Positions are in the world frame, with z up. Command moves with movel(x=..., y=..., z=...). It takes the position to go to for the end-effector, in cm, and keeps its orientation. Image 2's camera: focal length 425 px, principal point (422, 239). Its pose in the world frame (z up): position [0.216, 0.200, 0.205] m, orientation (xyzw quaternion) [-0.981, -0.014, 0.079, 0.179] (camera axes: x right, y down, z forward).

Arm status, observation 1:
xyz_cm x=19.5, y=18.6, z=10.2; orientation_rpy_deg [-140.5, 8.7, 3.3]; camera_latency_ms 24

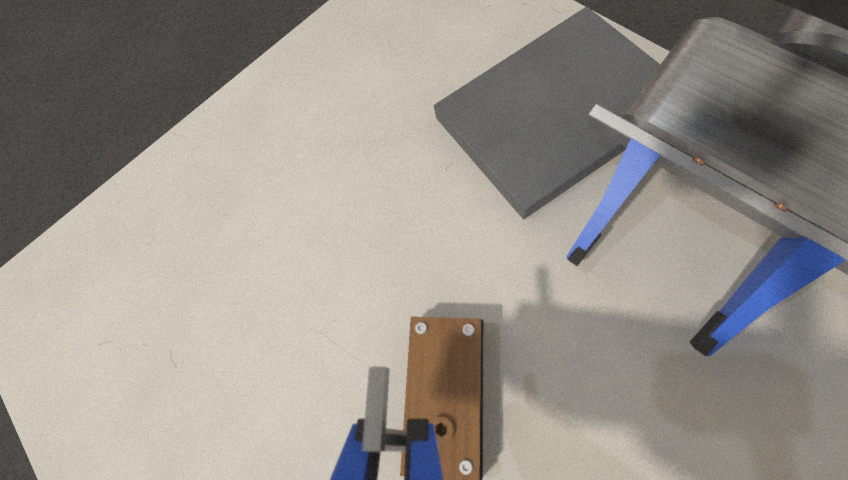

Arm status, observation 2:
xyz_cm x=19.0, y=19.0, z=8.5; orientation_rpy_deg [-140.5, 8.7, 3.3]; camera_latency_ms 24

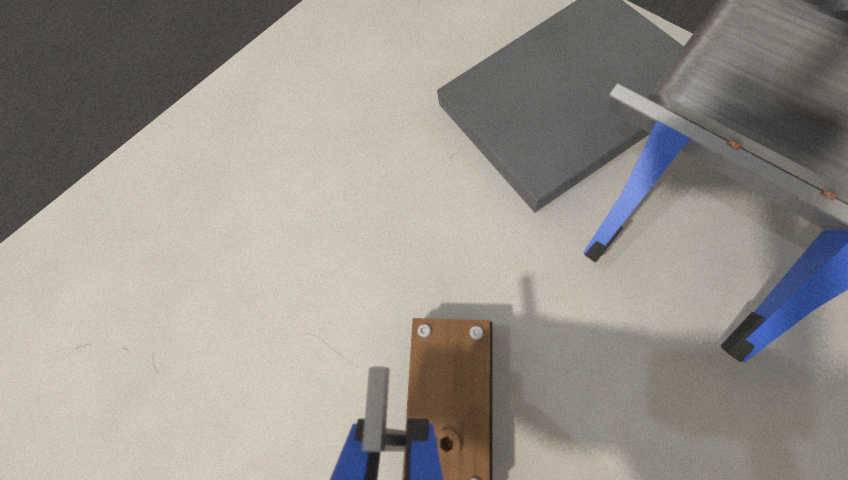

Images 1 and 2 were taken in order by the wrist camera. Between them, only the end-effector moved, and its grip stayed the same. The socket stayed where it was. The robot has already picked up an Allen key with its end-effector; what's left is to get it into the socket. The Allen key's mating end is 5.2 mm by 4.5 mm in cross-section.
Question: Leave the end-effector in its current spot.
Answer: movel(x=19.0, y=19.0, z=8.5)

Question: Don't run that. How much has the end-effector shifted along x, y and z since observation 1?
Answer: x=-0.5, y=0.4, z=-1.7
